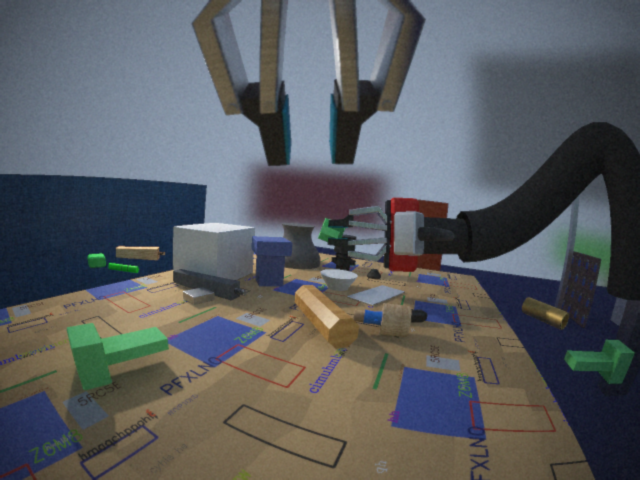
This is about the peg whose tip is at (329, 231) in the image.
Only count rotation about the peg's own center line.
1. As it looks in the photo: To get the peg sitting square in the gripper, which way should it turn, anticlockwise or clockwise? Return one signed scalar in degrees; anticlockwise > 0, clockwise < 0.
20.0
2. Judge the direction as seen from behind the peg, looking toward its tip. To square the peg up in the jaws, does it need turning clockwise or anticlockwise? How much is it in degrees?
clockwise, 20.0 deg
